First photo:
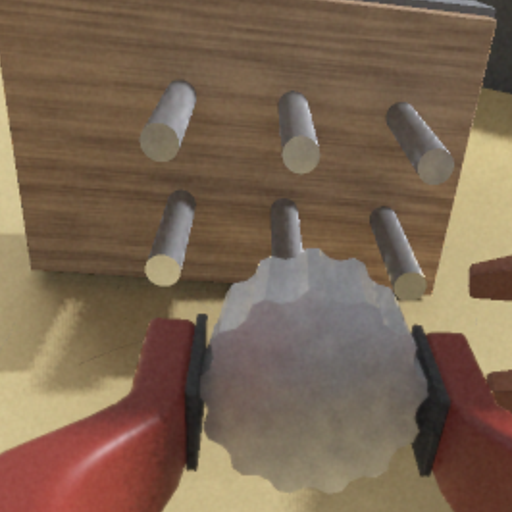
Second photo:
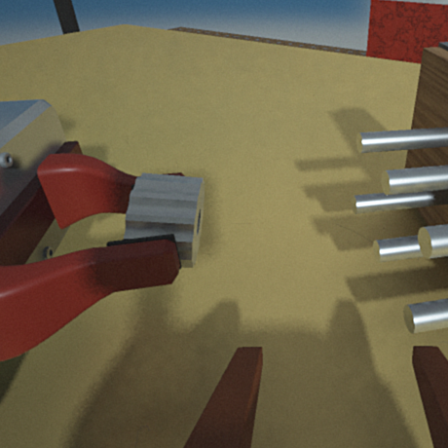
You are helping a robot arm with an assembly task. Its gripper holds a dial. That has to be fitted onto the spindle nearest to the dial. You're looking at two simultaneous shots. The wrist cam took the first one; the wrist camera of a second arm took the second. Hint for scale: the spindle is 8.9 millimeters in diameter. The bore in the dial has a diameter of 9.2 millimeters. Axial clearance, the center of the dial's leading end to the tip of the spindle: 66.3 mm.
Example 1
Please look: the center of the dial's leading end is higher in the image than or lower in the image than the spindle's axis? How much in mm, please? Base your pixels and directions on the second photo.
7.5 mm lower
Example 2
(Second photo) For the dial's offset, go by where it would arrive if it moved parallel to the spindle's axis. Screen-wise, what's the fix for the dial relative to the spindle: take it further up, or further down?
Take it further up on the screen.
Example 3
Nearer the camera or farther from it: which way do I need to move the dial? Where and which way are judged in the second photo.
Nearer the camera.
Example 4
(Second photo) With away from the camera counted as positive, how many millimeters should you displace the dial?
-6.6 mm
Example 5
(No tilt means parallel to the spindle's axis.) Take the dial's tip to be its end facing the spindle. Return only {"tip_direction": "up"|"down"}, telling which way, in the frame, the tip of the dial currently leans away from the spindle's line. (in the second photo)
{"tip_direction": "down"}
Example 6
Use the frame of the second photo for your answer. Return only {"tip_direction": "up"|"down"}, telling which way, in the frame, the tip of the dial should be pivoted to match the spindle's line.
{"tip_direction": "up"}
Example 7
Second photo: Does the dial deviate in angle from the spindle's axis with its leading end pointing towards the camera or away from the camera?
Away
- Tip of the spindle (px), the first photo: (301, 155)
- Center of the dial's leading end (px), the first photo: (310, 342)
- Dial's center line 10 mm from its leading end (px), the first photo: (311, 369)
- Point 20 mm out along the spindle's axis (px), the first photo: (306, 183)
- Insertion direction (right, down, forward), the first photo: [-0.07, -0.56, 0.83]
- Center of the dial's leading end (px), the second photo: (198, 222)
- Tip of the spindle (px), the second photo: (385, 182)
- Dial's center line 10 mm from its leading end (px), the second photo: (168, 220)
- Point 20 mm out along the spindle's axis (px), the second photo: (331, 187)
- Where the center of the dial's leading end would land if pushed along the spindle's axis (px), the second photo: (381, 203)
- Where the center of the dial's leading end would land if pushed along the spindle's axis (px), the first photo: (293, 195)
